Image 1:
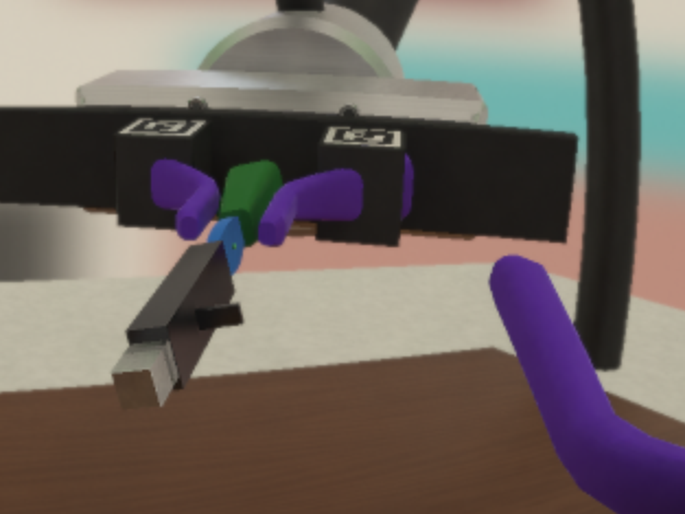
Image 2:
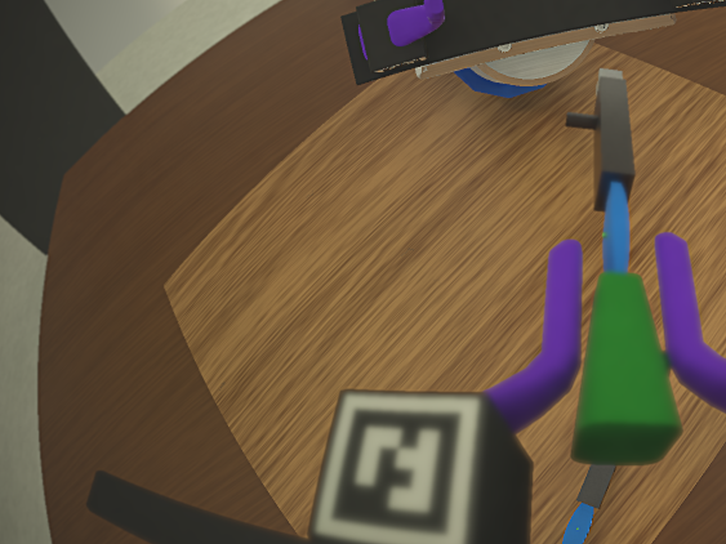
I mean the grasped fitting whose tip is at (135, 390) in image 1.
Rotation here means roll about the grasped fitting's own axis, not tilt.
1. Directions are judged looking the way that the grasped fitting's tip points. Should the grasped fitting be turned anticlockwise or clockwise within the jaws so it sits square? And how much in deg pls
Anticlockwise, 14.2°
